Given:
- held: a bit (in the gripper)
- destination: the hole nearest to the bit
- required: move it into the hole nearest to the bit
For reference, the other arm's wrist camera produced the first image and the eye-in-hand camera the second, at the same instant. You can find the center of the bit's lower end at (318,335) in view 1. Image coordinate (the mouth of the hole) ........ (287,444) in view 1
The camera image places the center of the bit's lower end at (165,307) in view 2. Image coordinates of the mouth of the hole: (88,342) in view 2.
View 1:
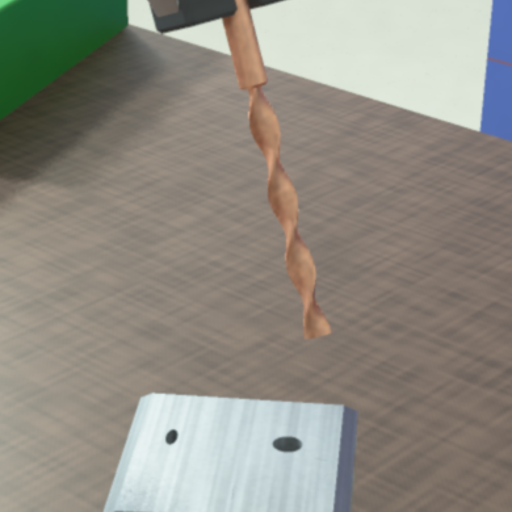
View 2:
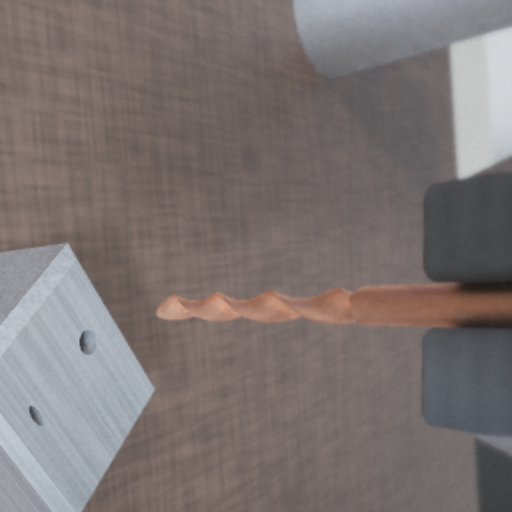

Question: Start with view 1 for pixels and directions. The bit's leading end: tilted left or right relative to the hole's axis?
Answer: right

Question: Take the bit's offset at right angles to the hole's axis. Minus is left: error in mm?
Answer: 3.2 mm

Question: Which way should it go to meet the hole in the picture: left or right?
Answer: Left

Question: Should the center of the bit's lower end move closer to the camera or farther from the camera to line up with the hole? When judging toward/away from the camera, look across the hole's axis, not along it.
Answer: closer

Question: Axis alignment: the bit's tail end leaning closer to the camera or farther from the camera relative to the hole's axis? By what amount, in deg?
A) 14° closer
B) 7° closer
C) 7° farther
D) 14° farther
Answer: D

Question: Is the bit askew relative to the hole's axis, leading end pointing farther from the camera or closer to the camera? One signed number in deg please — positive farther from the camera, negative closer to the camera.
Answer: -14

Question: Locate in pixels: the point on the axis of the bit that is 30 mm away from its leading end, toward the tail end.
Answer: (252,80)

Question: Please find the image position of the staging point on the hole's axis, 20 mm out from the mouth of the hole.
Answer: (291,294)

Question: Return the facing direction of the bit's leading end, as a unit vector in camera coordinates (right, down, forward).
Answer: [0.24, 0.92, 0.31]

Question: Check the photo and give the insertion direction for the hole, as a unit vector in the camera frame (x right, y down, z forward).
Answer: [-0.03, 0.84, 0.54]

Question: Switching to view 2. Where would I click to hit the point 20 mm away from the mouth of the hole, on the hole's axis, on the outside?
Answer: (215,343)

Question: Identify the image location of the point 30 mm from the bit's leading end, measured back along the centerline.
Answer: (369,305)

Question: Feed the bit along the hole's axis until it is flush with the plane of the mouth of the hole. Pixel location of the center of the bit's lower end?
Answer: (87,310)

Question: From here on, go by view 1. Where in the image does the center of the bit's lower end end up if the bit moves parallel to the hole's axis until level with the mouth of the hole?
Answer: (314,430)

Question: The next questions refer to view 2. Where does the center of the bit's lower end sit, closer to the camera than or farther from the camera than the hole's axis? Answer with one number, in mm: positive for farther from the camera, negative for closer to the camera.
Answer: -0.1

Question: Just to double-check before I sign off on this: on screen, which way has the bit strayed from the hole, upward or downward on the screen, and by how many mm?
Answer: Upward, 4.6 mm

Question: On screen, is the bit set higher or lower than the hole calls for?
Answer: higher
